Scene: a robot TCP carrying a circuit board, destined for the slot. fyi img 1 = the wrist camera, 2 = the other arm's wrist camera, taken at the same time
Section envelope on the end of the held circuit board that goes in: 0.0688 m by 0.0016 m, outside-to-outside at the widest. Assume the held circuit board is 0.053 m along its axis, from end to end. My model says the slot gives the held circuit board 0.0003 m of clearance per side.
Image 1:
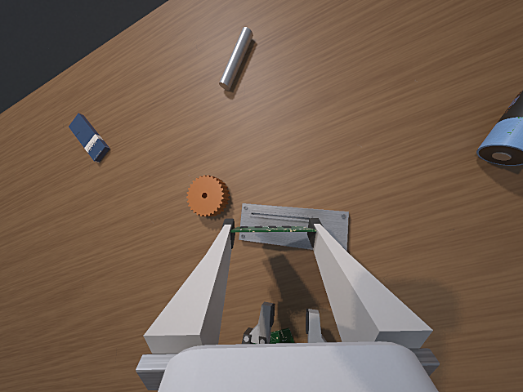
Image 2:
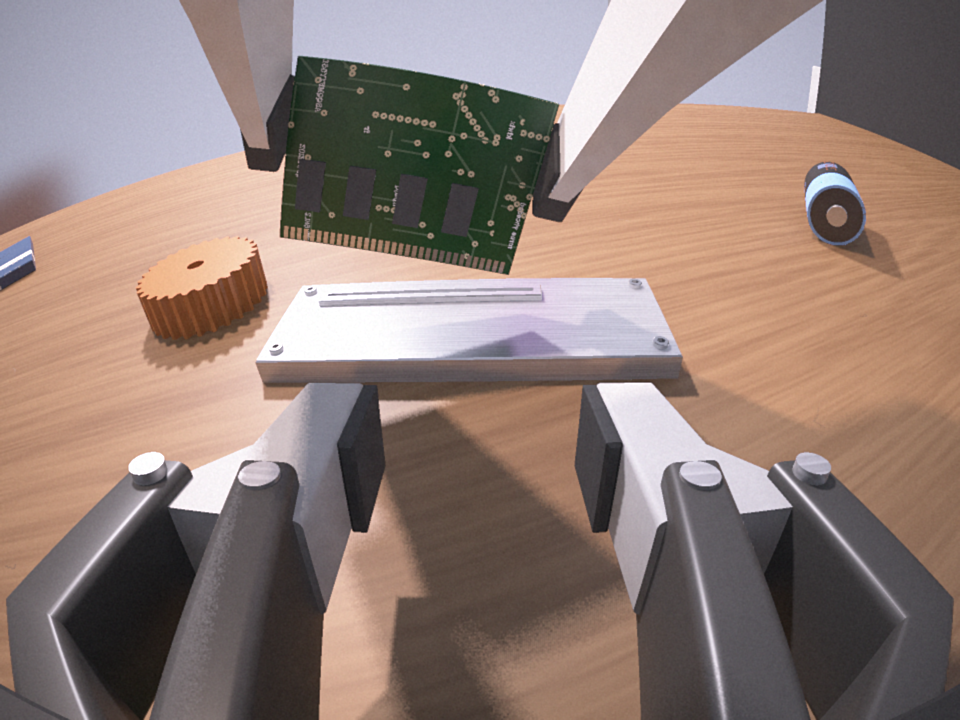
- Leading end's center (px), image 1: (269,227)
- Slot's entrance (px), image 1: (279,216)
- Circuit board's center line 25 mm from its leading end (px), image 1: (271,228)
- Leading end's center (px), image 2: (394,254)
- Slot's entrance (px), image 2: (427,291)
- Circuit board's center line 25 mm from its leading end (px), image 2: (409,172)
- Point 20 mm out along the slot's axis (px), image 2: (421,235)
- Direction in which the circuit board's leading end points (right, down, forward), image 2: [-0.23, 0.79, 0.57]
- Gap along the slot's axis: 19.6 mm
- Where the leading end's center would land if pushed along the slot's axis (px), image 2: (402,311)
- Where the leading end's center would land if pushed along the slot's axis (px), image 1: (273,226)

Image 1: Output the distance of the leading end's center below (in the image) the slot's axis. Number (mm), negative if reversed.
11.7

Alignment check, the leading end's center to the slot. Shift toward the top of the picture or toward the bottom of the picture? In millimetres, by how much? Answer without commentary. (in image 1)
11.7 mm up

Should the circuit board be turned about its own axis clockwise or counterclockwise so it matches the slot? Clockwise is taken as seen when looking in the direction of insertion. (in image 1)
Clockwise

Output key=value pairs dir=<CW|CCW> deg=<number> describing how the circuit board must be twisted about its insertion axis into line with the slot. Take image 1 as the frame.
dir=CW deg=6
